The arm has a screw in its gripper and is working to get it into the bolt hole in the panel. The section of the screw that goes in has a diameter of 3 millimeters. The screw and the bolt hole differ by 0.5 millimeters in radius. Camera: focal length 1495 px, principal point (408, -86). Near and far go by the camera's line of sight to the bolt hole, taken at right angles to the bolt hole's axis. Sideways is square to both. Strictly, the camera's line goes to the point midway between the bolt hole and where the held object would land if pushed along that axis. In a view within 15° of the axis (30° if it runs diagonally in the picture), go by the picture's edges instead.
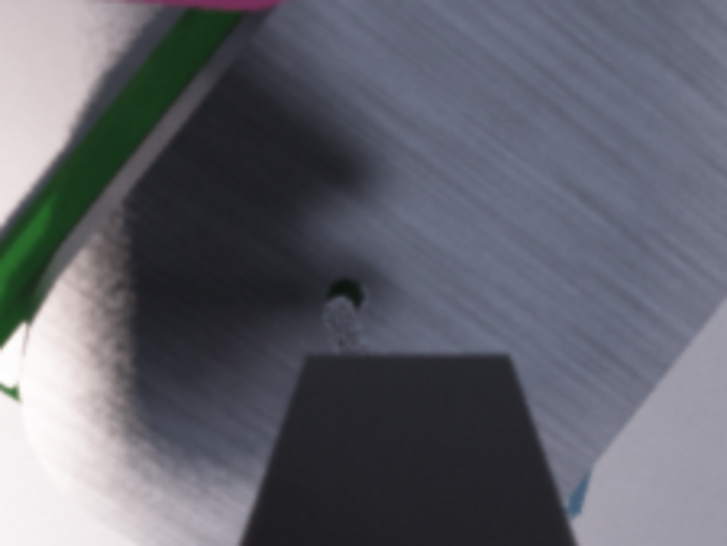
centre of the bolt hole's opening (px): (345, 298)
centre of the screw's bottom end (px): (338, 309)
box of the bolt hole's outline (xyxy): [325, 279, 365, 317]
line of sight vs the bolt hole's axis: 26.2°
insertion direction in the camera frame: [-0.23, -0.16, 0.96]
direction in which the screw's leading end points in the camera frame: [-0.23, -0.33, 0.92]
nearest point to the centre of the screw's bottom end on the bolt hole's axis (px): (349, 308)
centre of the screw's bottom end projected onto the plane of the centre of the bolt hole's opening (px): (333, 300)
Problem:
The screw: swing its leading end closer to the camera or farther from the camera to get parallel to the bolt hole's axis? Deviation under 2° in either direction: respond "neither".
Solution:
farther
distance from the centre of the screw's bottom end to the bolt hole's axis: 1.1 mm
